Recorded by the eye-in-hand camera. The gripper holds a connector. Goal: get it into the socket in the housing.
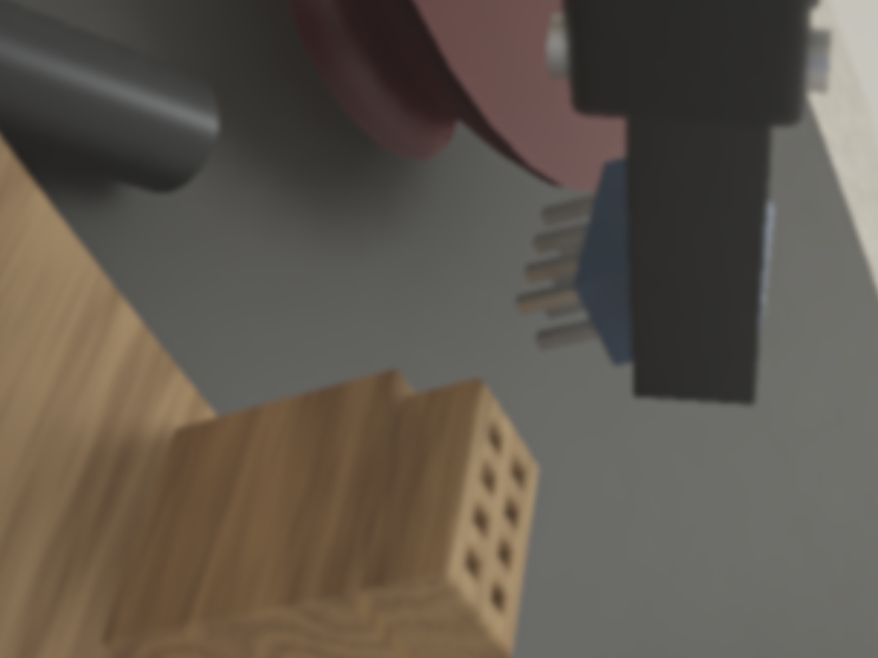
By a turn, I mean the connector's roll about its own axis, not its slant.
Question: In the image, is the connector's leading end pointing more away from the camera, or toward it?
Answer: away
